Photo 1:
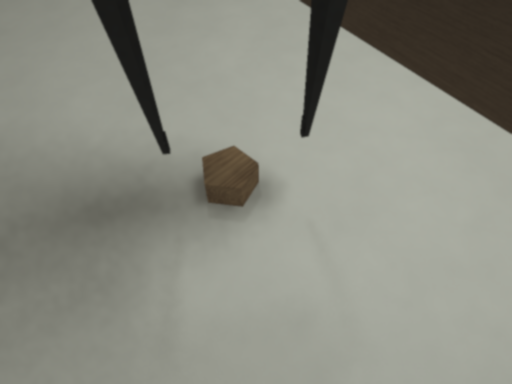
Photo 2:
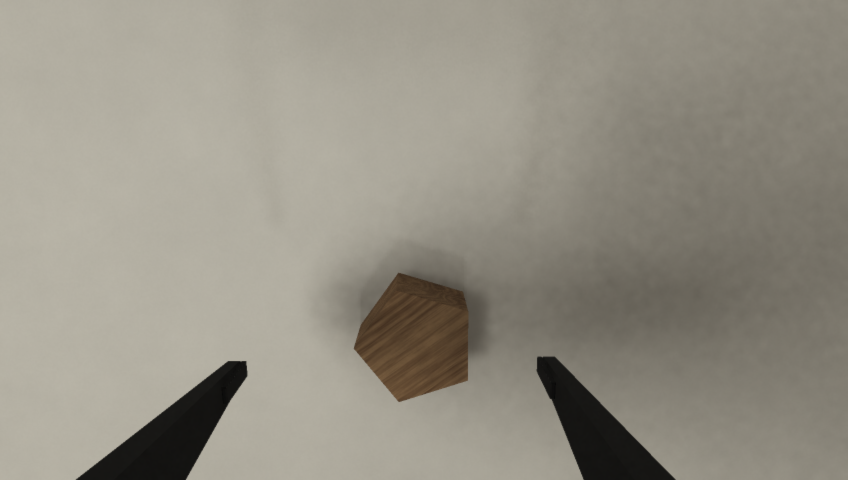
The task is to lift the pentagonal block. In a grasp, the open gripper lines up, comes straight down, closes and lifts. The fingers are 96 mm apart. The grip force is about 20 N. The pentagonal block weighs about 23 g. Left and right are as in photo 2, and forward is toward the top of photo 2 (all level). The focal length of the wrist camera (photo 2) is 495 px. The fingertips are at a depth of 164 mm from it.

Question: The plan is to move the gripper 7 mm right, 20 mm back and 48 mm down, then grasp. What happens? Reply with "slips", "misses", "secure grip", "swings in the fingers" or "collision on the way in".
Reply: secure grip

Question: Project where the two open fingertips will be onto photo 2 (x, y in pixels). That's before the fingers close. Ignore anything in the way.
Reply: (305, 358) and (525, 355)

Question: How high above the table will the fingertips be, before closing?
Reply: 12 mm
